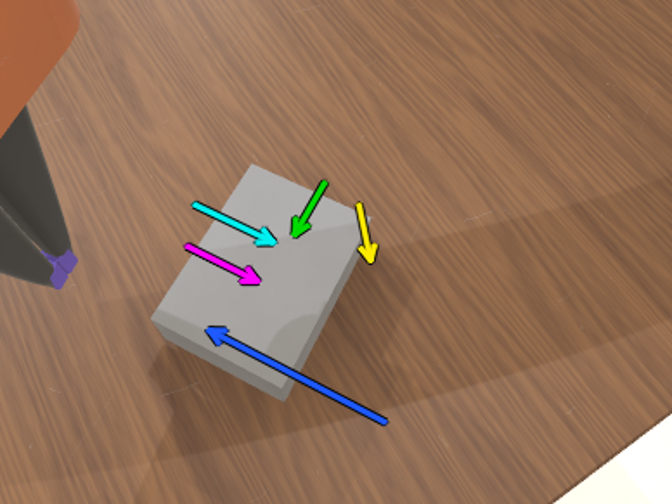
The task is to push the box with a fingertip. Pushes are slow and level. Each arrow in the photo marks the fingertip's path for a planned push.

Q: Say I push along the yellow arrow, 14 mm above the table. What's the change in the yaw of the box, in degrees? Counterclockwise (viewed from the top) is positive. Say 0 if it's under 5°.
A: -24
